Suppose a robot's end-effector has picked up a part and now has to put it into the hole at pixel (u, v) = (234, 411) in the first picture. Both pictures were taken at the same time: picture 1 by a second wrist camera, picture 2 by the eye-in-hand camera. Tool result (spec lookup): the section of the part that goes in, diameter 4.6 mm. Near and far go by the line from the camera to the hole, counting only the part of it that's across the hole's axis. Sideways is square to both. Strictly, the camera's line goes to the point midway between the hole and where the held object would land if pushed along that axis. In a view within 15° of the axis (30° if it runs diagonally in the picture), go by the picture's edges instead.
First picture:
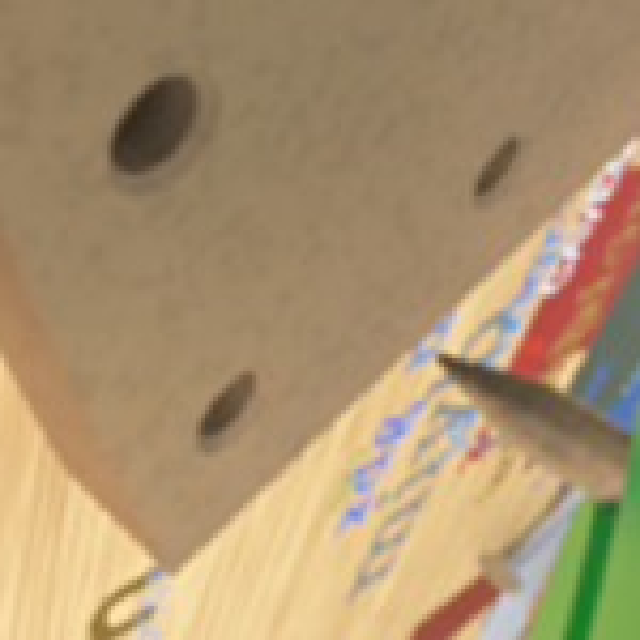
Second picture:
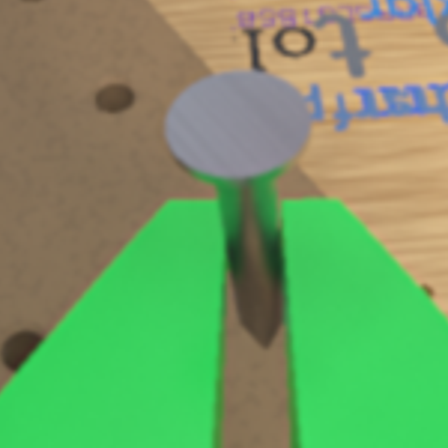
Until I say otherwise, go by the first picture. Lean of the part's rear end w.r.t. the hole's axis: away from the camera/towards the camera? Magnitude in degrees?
0.7 deg away
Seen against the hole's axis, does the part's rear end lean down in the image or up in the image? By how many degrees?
5.0 deg up
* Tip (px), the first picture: [438, 356]
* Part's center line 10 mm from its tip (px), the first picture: [574, 442]
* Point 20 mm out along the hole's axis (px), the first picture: [463, 606]
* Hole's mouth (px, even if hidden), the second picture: [369, 410]
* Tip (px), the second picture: [265, 346]
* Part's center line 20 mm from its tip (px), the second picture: [251, 231]
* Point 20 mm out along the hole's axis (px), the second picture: [395, 333]
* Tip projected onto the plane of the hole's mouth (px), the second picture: [265, 383]
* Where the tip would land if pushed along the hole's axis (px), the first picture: [324, 265]
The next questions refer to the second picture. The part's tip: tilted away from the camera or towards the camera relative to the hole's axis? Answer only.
Towards
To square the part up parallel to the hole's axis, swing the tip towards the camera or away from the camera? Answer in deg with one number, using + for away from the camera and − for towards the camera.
+2.7
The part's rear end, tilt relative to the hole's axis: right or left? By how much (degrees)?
4.3 deg left
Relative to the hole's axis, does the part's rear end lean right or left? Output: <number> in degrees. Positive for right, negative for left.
-4.3
